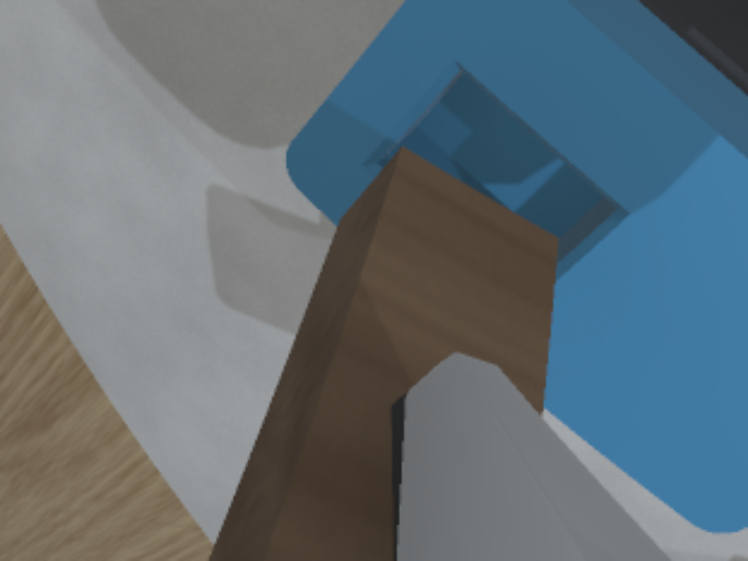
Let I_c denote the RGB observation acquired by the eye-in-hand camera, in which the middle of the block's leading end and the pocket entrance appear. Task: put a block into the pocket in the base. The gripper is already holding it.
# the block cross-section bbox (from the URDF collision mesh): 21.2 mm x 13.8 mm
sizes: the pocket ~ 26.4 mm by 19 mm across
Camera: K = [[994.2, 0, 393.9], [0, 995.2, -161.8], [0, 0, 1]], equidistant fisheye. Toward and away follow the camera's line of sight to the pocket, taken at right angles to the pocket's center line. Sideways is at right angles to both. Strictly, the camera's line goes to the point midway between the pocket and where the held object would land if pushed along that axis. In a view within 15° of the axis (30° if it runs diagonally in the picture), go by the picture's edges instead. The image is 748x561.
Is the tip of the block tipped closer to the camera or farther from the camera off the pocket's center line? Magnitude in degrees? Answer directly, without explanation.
3° closer

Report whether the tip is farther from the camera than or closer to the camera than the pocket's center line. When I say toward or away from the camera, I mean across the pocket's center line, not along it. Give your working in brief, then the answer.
Tip at (449, 225), pocket at (489, 191)
Gap along the axis ≈ 13.1 mm
Pushed straight in, it lands at (486, 178)
Its miss has a component of 8.6 px closer to the camera
Scale that way ≈ 6.65 px/mm
Offset = 8.6 / 6.65 = 1.3 mm
So: Closer

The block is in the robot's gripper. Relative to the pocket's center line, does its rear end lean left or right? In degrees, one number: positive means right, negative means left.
+16

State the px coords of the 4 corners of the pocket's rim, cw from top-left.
(456, 73), (615, 213), (520, 298), (373, 167)

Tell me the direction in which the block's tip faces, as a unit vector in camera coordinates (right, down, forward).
[0.19, -0.30, 0.93]

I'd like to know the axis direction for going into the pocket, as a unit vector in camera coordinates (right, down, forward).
[0.40, -0.12, 0.91]

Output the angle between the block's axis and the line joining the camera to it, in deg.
41

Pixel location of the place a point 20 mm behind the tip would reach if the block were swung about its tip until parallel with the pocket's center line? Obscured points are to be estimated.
(376, 314)
